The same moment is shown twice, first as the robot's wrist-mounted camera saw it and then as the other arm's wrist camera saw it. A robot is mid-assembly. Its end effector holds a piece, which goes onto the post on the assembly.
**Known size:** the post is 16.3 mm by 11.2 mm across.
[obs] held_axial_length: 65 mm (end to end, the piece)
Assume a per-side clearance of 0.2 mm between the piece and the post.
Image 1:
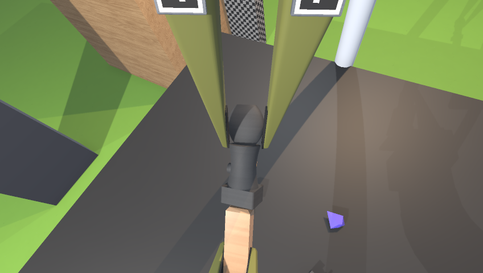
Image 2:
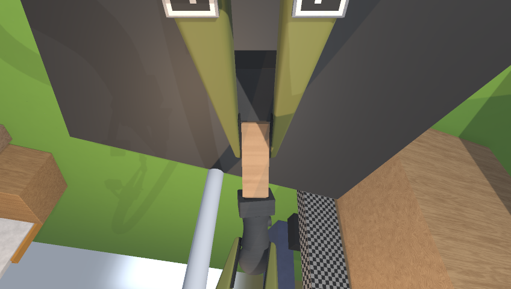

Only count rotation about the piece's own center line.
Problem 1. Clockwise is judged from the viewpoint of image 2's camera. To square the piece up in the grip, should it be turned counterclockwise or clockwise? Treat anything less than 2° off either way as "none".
clockwise
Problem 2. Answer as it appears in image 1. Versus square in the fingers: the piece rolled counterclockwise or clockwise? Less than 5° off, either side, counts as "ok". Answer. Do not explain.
clockwise
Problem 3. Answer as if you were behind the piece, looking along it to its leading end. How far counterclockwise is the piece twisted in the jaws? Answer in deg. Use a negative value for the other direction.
-24
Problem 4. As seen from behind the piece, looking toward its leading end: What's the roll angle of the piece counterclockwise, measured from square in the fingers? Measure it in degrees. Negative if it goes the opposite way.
-24
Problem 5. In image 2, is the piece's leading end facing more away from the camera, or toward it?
toward
